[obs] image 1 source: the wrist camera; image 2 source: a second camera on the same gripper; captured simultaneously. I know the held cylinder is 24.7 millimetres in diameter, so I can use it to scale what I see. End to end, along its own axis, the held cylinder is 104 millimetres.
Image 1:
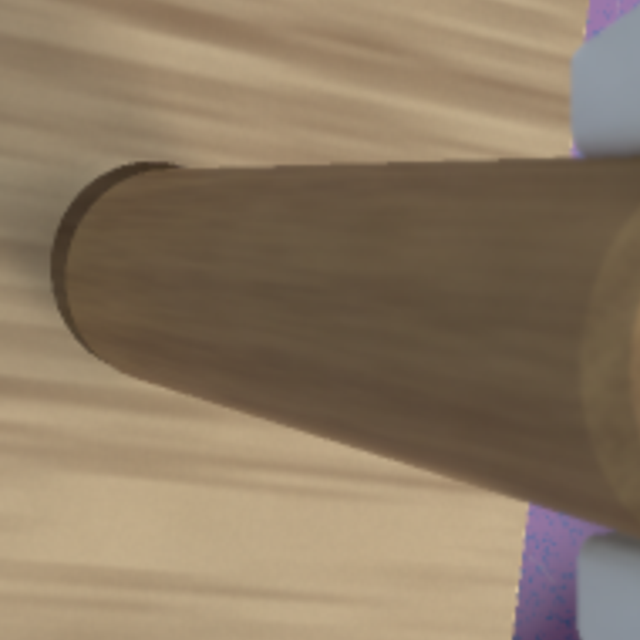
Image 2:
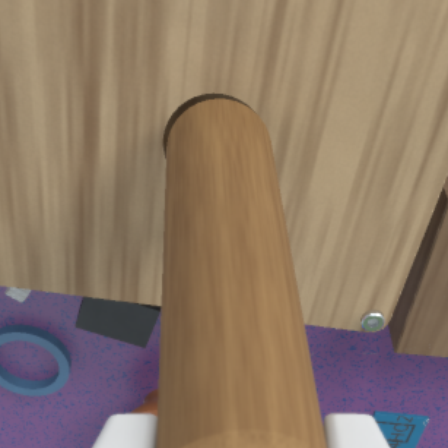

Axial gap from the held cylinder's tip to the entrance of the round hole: 1.7 mm
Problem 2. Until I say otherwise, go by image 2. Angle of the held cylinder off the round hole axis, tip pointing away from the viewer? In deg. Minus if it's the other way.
1
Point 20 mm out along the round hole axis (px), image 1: (217, 266)
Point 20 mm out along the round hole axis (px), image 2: (213, 189)
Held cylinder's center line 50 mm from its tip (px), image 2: (228, 271)
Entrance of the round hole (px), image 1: (154, 268)
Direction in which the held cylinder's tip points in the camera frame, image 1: [-0.42, -0.04, 0.91]
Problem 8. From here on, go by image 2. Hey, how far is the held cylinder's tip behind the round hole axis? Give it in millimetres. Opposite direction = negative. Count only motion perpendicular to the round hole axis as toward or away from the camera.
-0.5
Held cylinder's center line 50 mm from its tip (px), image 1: (358, 302)
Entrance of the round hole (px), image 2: (215, 146)
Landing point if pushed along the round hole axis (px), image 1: (158, 275)
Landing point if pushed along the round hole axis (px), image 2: (219, 145)
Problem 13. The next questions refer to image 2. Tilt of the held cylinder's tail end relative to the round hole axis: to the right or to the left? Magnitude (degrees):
Right, 3°
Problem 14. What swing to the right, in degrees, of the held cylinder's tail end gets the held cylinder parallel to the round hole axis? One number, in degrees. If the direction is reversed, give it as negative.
-3
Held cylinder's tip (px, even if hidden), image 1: (163, 275)
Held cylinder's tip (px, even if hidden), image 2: (219, 148)
